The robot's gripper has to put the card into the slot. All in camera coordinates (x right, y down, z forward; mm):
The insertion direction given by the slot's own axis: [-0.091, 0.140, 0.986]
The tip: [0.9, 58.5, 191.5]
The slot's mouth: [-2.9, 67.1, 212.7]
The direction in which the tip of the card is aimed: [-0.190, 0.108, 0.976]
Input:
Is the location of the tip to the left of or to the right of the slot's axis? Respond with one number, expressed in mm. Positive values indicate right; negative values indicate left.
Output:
1.7
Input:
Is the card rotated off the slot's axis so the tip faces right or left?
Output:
left
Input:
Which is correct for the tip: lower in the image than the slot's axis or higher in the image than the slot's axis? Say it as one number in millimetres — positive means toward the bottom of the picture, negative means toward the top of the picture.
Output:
-5.5
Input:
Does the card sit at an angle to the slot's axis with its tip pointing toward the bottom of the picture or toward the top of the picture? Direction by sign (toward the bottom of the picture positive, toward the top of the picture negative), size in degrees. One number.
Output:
-1.7
